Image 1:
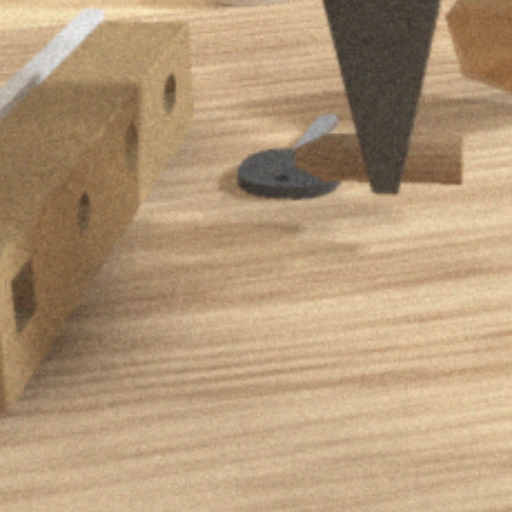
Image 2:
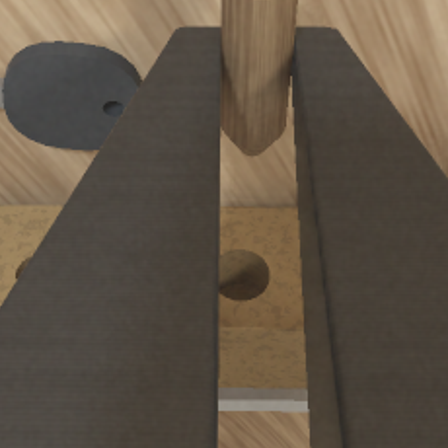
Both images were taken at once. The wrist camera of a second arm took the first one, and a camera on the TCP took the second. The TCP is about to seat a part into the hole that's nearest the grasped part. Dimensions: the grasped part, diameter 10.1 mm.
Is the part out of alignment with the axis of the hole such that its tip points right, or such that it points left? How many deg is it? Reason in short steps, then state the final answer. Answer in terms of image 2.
Tip at (251, 146)
20 mm back along its center line: (256, 55)
If it were straight, that would be at (255, 54)
The difference has a component of 0.9 px right
At about 7.1 px/mm, that's 0.9 / 7.1 = 0.1 mm
Its back end leans asin(0.1 / 20) = 0° that way
=> 0 degrees
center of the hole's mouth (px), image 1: (131, 147)
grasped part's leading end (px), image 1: (296, 156)
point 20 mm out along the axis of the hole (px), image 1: (220, 150)
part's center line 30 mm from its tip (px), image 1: (440, 159)
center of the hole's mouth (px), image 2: (240, 274)
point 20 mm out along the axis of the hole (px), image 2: (242, 211)
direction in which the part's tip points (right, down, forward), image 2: [0.00, 0.69, 0.73]
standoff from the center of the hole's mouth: 36.8 mm
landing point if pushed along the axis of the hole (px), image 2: (246, 273)
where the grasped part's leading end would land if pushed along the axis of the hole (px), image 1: (130, 151)
